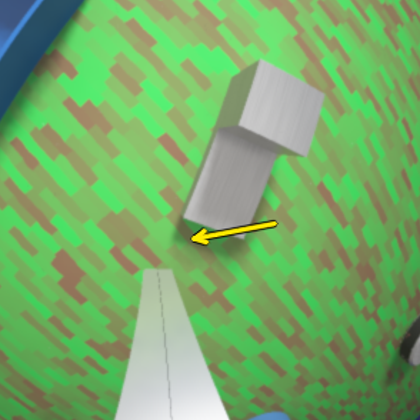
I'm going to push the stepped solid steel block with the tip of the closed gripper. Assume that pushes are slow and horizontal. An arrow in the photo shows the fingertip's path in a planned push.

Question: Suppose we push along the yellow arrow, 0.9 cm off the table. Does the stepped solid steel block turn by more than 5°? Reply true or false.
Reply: true
